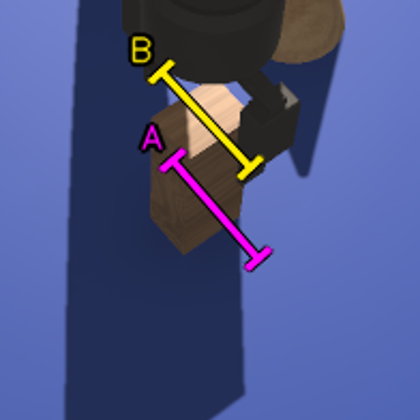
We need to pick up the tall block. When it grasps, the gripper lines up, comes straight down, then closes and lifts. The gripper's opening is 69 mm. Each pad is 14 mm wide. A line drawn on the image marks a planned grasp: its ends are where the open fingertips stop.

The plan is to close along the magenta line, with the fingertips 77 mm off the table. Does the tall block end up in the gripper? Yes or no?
No
